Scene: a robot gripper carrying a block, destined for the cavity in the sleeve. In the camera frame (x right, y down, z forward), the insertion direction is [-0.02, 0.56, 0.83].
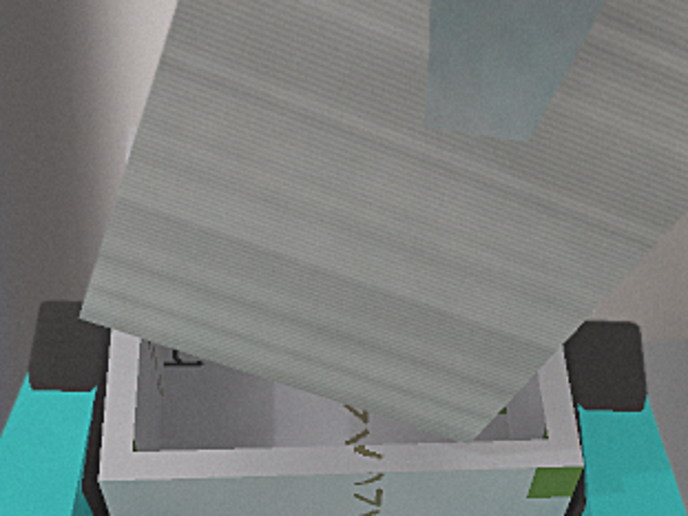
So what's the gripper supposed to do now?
Tilt the block's rear end 19° left, pivoting on its tip. Turn it 11° counterclockwise, as seen from its rear end. Shift the block 2.5 mm right. Then slide it straight in.
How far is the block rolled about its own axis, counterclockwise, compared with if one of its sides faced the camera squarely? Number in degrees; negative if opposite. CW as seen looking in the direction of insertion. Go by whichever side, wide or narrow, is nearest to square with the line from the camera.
12
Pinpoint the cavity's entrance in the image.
(334, 279)
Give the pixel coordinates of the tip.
(309, 237)
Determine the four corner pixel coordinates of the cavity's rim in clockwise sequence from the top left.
(153, 143), (499, 137), (548, 439), (132, 452)
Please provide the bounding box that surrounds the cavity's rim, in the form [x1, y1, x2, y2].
[132, 137, 548, 452]
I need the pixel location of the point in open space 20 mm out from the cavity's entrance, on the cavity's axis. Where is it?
(336, 145)
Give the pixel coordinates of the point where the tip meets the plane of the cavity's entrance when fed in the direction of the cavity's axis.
(310, 278)
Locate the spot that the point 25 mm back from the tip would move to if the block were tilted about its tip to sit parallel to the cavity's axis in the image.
(307, 42)
